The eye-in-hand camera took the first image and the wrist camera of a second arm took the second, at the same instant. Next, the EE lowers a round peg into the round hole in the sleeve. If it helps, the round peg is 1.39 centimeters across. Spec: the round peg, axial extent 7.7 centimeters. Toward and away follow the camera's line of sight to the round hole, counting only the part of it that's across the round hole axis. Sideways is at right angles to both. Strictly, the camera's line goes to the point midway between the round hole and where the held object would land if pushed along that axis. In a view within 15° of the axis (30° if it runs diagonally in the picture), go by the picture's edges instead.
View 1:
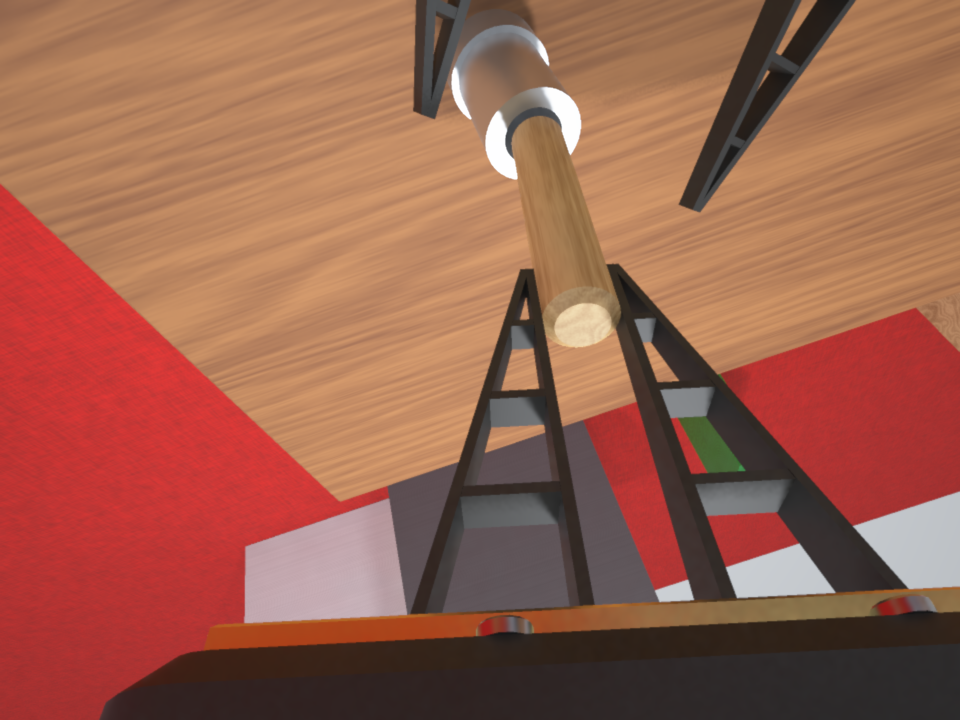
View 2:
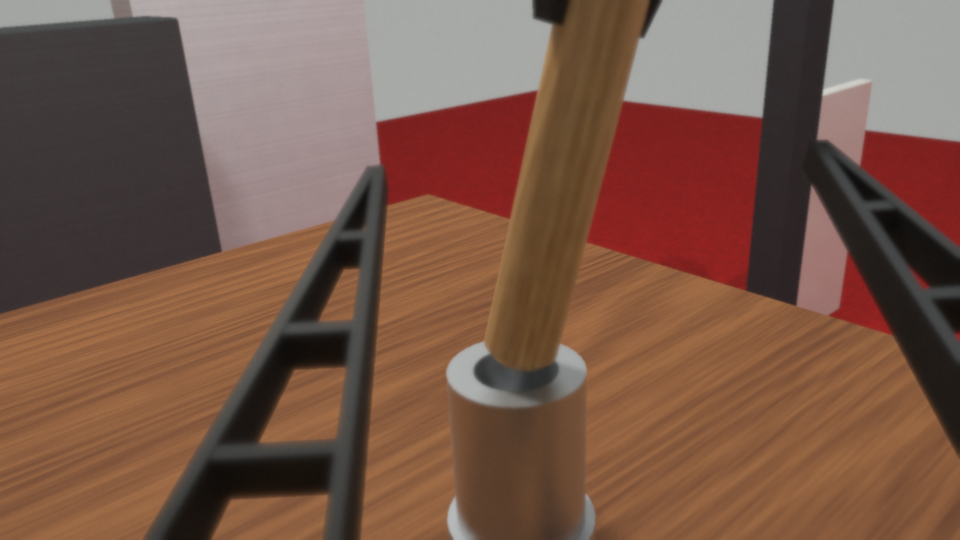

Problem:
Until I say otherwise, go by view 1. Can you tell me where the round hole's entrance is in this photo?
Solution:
(533, 136)
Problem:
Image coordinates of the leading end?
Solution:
(536, 139)
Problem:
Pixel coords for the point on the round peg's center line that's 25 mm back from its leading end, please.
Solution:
(547, 183)
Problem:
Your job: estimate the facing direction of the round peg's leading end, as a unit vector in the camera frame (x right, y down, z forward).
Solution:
[-0.03, -0.69, 0.72]
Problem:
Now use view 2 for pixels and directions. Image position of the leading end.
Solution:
(518, 357)
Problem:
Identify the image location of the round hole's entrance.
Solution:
(516, 369)
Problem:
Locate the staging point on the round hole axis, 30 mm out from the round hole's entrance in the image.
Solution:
(511, 220)
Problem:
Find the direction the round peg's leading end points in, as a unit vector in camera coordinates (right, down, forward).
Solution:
[-0.18, 0.91, 0.38]
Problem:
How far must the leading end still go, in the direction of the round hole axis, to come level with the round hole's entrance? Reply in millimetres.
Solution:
3 mm
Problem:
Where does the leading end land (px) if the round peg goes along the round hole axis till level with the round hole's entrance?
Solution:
(518, 370)
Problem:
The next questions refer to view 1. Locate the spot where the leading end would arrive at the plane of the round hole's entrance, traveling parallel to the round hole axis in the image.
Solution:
(533, 133)
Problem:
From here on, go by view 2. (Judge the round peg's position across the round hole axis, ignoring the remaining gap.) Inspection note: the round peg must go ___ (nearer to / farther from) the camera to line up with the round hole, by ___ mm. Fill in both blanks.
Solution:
Farther from, 1 mm
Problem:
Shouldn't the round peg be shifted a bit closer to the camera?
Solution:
No
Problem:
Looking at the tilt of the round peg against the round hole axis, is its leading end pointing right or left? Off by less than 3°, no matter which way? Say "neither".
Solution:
Left
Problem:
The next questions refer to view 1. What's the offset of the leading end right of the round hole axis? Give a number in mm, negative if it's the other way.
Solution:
0
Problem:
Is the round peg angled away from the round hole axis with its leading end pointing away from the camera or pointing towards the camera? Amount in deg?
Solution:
12° away
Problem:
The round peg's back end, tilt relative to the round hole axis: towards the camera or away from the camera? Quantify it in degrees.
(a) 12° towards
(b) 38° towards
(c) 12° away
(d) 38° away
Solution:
a
